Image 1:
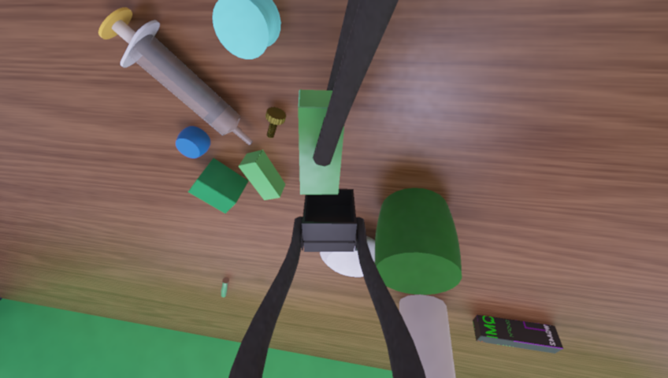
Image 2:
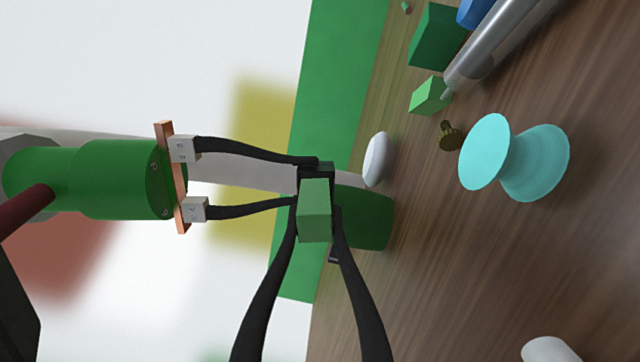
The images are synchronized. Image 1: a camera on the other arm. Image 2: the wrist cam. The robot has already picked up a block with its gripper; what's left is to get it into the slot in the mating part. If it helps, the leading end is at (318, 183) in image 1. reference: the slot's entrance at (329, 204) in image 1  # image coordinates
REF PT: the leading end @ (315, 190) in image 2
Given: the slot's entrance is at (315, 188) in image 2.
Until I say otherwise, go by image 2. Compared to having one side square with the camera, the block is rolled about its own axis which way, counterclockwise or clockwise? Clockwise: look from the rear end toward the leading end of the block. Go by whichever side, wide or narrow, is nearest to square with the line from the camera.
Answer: Counterclockwise

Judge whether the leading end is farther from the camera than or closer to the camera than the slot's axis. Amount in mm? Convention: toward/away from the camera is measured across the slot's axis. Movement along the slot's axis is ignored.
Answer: Closer, 5 mm

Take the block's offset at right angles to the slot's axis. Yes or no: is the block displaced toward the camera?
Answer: Yes
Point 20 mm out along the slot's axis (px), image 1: (329, 174)
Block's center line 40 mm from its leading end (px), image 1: (321, 103)
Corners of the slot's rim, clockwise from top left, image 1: (307, 189), (351, 190), (354, 222), (304, 221)
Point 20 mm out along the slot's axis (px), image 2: (315, 201)
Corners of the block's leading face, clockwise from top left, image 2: (301, 178), (328, 177), (329, 201), (303, 202)
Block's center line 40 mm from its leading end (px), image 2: (314, 226)
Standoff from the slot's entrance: 15 mm
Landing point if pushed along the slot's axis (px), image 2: (315, 181)
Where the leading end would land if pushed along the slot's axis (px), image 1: (319, 204)
